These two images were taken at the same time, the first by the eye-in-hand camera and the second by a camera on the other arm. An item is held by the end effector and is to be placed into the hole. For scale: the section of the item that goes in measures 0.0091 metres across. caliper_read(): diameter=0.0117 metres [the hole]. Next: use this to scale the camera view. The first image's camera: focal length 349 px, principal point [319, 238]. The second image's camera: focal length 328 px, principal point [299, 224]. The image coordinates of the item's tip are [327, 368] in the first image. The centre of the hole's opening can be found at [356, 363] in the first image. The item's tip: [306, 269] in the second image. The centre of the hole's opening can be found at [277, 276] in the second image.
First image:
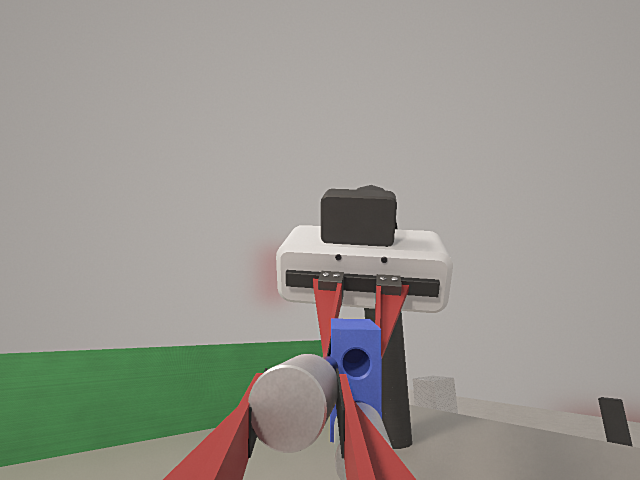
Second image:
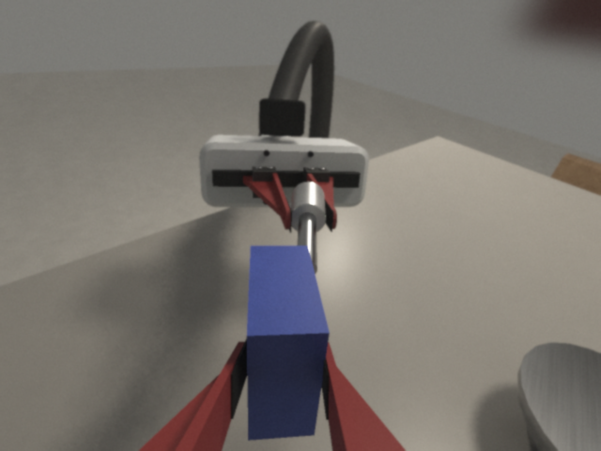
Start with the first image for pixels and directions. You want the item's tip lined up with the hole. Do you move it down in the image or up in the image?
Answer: up
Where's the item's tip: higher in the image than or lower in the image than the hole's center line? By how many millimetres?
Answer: lower, 0.7 mm
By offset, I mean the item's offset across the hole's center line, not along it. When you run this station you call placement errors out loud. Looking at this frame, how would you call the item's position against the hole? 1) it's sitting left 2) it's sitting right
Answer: 1
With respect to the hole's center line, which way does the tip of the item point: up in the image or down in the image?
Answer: down
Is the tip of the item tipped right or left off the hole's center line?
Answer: right
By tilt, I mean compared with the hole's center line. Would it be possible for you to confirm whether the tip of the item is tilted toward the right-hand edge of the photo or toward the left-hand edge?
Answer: It is tilted toward the right-hand edge.
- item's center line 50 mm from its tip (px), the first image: [299, 394]
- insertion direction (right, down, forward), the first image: [0.03, 0.13, 0.99]
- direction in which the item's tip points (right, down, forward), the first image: [0.17, 0.21, 0.96]
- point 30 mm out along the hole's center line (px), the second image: [274, 237]
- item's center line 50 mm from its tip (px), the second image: [307, 208]
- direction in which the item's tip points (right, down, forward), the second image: [-0.03, 0.54, -0.84]
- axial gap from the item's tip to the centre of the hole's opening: 5.7 mm
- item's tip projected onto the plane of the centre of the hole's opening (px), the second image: [308, 277]
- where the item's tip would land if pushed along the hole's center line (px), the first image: [327, 364]
